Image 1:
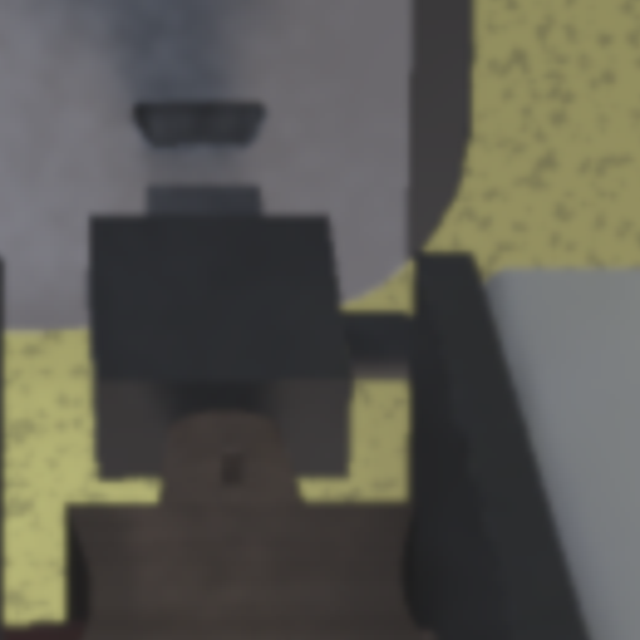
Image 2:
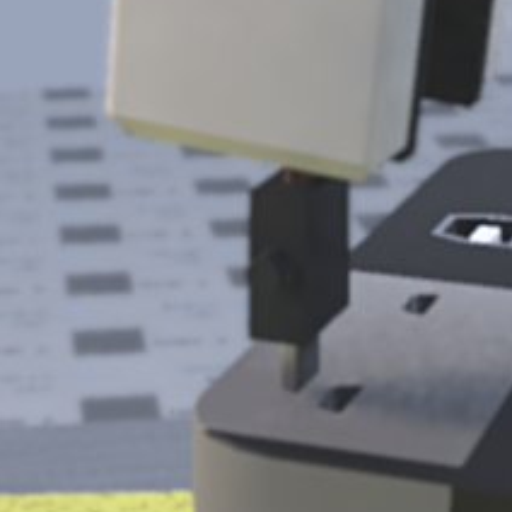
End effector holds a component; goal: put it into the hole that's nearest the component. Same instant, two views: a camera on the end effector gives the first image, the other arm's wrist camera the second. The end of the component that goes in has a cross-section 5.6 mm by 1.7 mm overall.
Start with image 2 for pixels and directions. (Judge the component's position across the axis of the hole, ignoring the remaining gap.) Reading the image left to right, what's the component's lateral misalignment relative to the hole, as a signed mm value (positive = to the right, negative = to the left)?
-3.3 mm
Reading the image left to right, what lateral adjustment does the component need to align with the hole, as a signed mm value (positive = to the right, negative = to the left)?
+3.3 mm
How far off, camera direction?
1.0 mm too far from the camera.
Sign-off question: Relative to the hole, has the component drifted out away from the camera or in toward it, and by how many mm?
Out away from the camera, 1.0 mm
